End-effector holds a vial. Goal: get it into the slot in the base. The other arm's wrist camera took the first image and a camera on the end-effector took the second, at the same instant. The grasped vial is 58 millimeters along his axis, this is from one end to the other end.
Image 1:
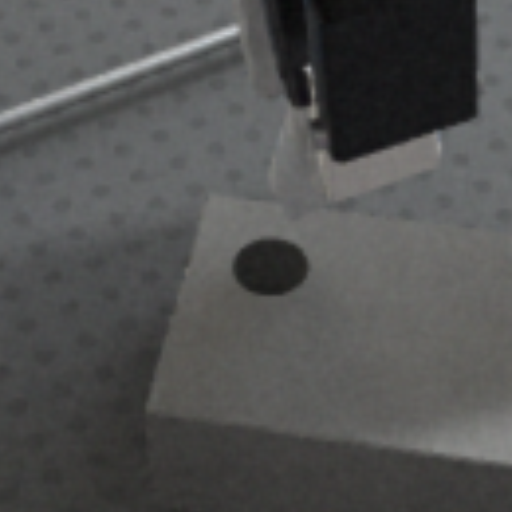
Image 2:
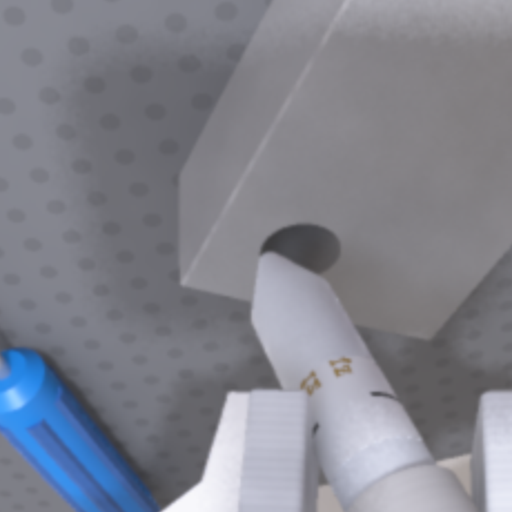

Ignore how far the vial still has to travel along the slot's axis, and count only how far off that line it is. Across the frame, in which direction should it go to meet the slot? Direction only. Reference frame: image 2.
right

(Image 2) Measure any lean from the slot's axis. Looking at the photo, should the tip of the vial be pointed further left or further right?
It should be pointed further right.

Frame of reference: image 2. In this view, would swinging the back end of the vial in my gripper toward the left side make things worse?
No

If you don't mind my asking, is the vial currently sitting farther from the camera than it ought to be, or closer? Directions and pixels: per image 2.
closer

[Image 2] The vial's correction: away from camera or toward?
Away from the camera.

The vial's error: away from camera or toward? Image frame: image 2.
Toward the camera.

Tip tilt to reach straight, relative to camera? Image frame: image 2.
7° toward the camera.
